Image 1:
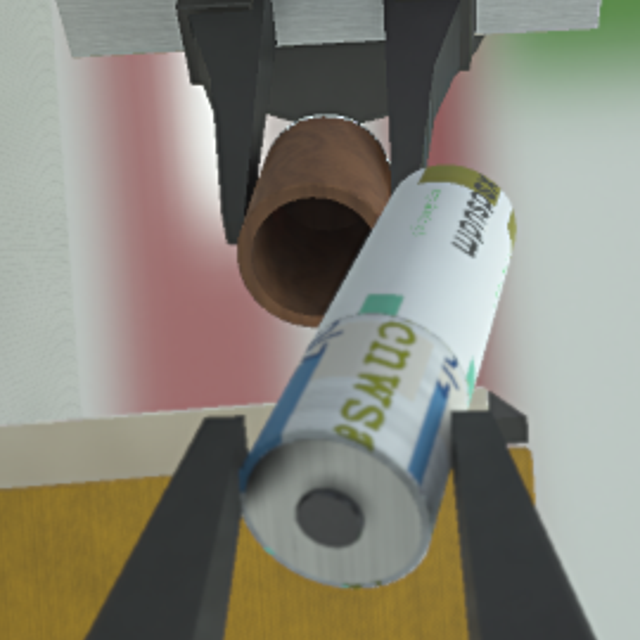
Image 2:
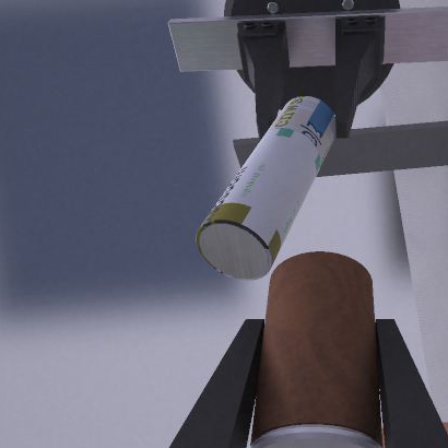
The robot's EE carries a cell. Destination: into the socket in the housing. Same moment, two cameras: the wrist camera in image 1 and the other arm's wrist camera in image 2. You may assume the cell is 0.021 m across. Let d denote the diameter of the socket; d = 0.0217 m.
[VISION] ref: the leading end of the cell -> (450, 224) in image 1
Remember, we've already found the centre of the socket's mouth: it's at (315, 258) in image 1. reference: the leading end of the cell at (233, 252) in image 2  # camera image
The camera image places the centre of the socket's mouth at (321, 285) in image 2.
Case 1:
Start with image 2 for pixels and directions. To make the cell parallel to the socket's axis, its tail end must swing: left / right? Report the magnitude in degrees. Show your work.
Tip at (233, 252)
50 mm back along its center line: (292, 152)
If it were straight, that would be at (255, 139)
The difference has a component of 38.4 px right
At about 3.07 px/mm, that's 38.4 / 3.07 = 12.5 mm
Its tail end leans asin(12.5 / 50) = 14° that way, so its tip points left
=> 14° left
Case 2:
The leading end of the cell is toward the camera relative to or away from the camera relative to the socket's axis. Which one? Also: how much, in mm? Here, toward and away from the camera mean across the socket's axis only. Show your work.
Image 2: tip at (233, 252), socket at (321, 285)
Image 1: tip at (450, 224), socket at (315, 258)
Let g be the gap along the axis, d the offset away from image 2's camera, and s the offset to the right in image 2
s ≈ -23.4 mm
In image 2 it looks 7.7 mm out along the axis: 0.78 g - 0.62 d - 0.07 s = 7.7
In image 1 it looks -8.4 mm out along the axis: 0.39 g + 0.86 d + 0.34 s = -8.4
Solving: g = 5.4 mm, d = -3.0 mm
=> 3.0 mm toward
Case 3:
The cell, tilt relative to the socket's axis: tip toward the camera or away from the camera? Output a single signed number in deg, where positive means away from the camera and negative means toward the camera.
-2
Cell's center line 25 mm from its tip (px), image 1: (419, 300)
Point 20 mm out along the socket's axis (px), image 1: (308, 308)
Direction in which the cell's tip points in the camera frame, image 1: [0.27, -0.46, 0.85]
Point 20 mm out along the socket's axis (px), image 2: (322, 230)
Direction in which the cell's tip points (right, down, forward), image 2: [-0.26, 0.67, -0.69]
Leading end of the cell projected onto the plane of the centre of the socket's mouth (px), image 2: (230, 268)
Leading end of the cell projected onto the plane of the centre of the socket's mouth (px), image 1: (448, 213)
